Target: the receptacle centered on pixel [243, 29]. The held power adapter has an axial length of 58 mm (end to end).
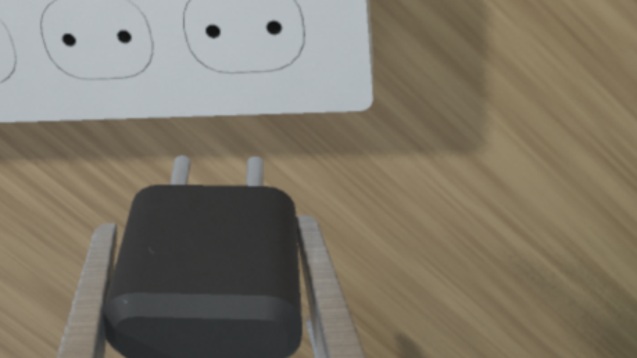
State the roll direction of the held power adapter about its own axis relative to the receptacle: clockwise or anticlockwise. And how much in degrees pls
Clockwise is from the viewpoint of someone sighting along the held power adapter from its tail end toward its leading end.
clockwise, 8 deg
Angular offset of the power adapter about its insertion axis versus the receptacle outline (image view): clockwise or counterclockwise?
clockwise
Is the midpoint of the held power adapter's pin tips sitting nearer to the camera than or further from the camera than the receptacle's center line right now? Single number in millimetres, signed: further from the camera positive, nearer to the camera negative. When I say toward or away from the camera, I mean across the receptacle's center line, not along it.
+17
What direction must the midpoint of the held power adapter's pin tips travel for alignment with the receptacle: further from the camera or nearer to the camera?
nearer
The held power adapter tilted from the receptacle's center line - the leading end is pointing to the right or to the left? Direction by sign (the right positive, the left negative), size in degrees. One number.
-8
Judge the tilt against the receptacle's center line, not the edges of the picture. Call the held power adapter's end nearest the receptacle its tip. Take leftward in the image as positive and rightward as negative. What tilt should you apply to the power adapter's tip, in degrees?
-8°
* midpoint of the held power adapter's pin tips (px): [218, 161]
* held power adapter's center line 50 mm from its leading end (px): [204, 309]
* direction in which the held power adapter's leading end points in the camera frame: [0.05, -0.46, 0.89]
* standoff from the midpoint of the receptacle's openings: 43 mm
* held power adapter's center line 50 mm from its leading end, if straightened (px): [169, 306]
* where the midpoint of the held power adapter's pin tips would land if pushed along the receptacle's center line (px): [246, 82]
